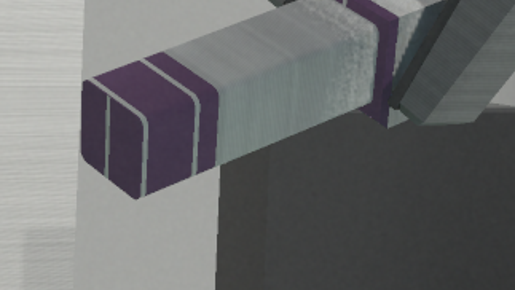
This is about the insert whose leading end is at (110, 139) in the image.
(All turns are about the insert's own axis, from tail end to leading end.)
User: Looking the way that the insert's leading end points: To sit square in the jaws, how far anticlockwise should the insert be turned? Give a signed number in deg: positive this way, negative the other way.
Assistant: 11
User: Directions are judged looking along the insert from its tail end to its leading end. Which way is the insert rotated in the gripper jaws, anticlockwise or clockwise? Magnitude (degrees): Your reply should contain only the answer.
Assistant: Clockwise, 11 degrees
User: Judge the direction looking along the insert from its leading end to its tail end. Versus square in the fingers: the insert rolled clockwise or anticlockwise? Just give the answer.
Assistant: Anticlockwise
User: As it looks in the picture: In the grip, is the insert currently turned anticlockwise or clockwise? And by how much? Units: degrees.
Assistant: Anticlockwise, 11 degrees
